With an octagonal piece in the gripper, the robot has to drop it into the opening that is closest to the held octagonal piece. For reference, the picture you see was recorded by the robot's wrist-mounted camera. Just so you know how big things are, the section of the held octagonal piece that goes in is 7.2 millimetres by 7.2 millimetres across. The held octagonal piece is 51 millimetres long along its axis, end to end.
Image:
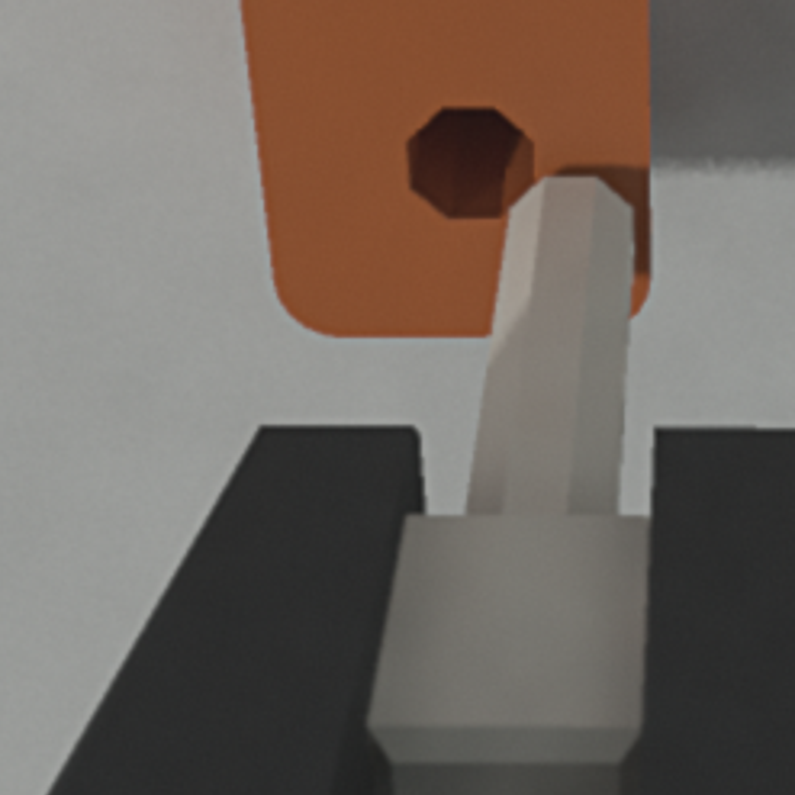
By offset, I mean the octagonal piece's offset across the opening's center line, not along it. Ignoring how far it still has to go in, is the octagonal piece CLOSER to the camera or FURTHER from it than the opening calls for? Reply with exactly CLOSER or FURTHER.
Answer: FURTHER
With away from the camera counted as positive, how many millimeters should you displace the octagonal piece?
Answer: -3 mm
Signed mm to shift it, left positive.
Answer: 6 mm
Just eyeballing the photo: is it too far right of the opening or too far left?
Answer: It's too far right.
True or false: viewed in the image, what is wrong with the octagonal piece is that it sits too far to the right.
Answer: True
